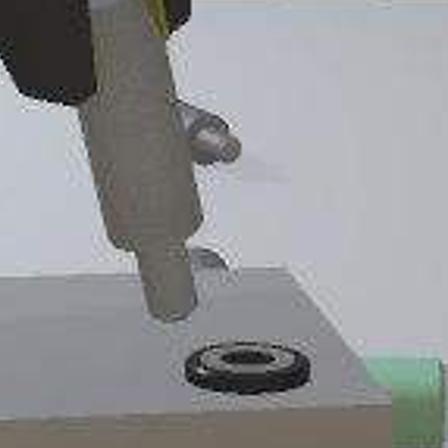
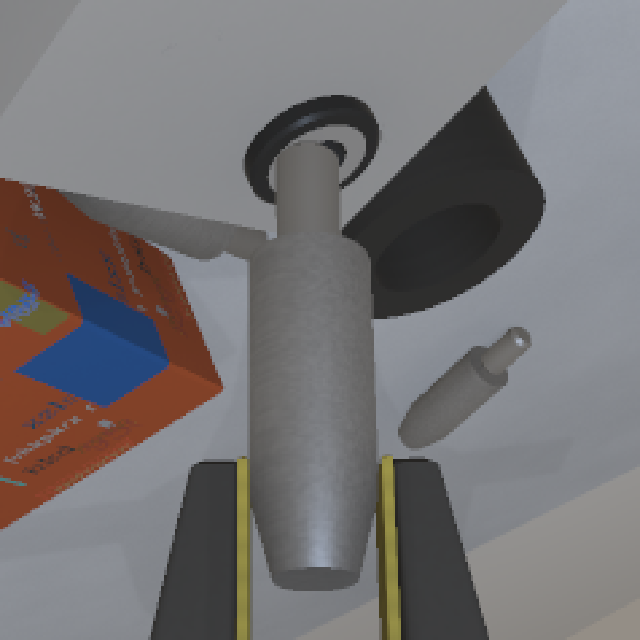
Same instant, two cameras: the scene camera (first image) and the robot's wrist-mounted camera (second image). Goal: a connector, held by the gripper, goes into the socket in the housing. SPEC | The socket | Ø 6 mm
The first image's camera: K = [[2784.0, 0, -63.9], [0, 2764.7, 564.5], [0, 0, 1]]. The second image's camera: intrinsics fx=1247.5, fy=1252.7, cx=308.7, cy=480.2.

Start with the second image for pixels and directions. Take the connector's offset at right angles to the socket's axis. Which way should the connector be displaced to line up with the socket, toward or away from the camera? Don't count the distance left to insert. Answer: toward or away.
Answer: away
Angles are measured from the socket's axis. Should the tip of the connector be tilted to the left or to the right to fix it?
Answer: The tip should be tilted to the left.
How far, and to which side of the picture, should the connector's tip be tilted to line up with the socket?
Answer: 20° to the left
